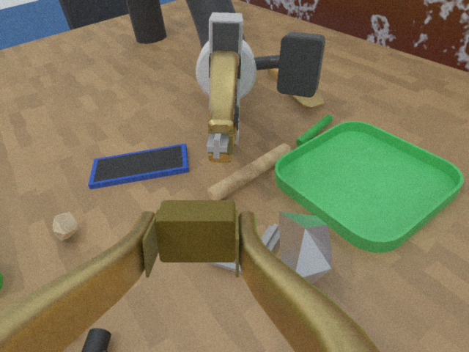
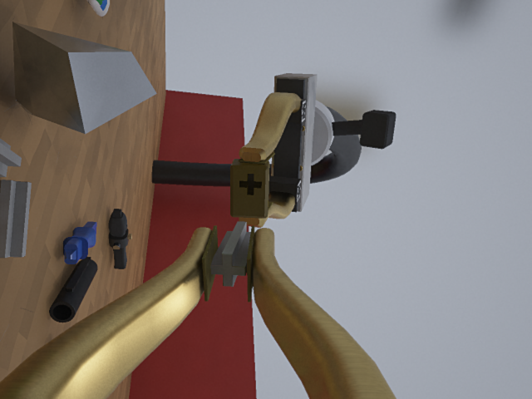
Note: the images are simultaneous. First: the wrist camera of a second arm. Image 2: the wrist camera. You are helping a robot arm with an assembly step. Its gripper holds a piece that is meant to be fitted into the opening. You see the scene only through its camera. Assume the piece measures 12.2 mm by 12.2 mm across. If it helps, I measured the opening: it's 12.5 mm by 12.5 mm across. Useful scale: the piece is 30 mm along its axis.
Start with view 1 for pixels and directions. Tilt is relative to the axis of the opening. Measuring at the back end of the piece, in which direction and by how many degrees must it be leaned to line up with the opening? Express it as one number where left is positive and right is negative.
+2°
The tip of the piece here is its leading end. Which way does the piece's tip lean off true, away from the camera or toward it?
Toward
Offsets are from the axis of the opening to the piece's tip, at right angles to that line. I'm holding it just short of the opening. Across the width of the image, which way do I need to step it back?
To the right.
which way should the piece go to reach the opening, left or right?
right
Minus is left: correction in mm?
1 mm
